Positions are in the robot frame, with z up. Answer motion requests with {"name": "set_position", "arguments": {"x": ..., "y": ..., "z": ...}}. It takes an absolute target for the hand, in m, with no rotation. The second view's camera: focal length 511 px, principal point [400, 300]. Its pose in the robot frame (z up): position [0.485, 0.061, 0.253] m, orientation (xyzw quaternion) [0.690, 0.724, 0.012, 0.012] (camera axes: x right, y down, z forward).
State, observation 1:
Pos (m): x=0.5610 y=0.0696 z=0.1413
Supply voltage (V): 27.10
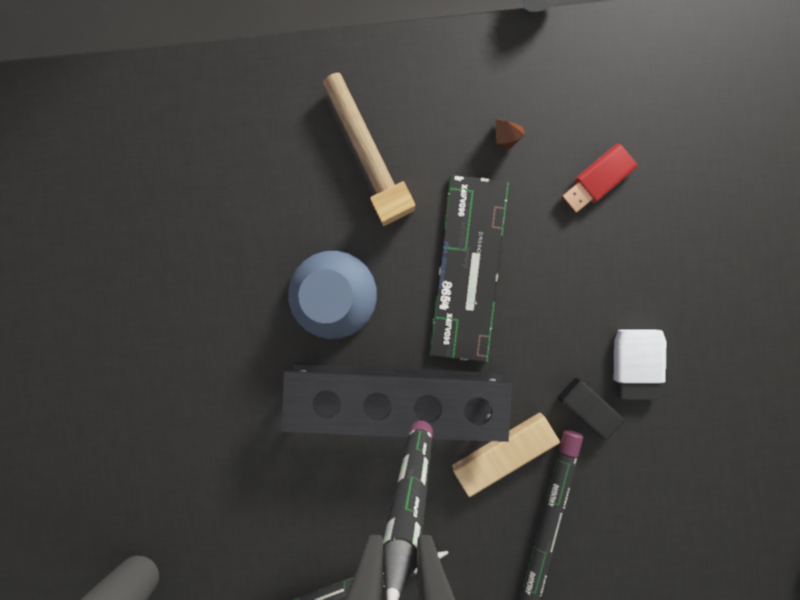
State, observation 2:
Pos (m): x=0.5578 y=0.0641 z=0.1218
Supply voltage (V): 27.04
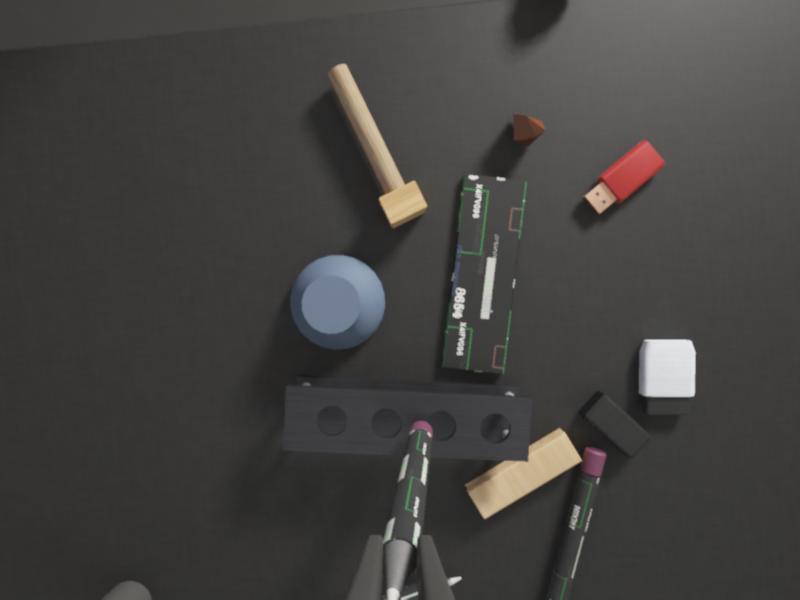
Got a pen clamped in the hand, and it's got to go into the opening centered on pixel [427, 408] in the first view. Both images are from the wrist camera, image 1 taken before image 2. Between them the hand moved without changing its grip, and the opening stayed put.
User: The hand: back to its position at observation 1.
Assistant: {"name": "set_position", "arguments": {"x": 0.5610, "y": 0.0696, "z": 0.1413}}
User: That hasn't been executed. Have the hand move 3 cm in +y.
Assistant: {"name": "set_position", "arguments": {"x": 0.5578, "y": 0.0941, "z": 0.1218}}
